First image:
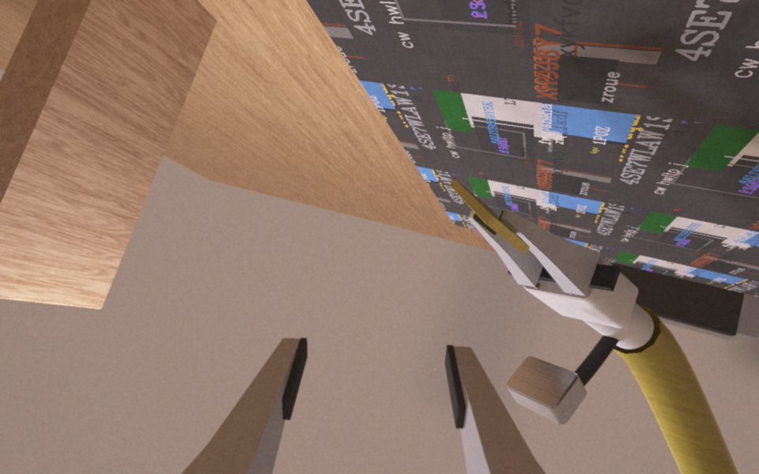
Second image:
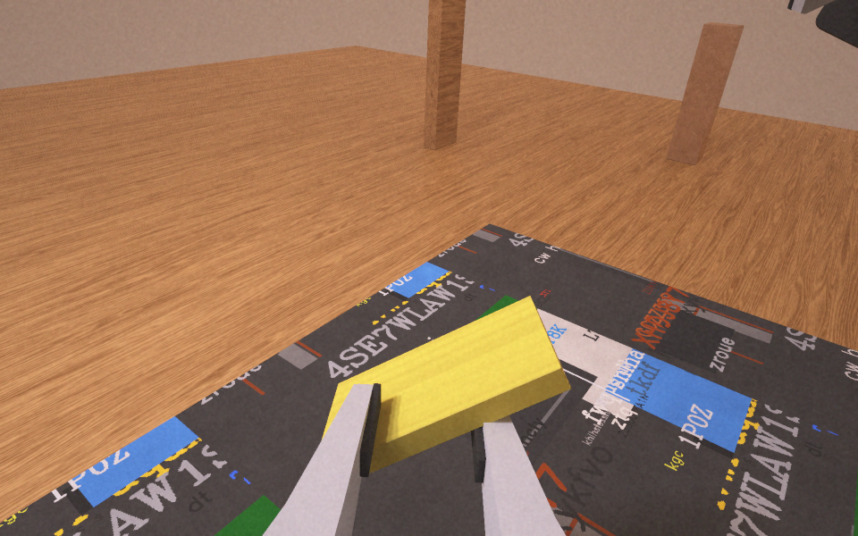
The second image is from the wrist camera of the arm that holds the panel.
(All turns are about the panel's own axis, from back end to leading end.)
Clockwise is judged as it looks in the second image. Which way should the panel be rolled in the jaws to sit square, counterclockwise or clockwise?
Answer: clockwise
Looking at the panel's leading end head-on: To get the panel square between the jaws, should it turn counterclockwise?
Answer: yes
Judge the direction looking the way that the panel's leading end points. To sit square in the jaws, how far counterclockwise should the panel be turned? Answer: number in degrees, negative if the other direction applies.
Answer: -30
